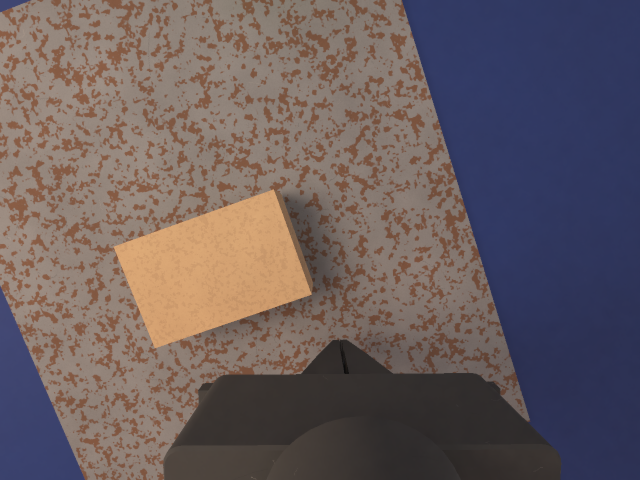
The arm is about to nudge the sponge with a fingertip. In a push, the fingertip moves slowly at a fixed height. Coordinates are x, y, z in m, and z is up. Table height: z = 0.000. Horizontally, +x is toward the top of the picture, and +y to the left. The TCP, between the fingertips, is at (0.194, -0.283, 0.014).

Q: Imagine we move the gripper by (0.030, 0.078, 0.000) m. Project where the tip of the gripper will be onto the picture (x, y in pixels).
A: (216, 299)

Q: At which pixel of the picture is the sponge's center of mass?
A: (221, 266)

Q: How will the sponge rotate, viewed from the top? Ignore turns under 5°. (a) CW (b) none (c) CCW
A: a
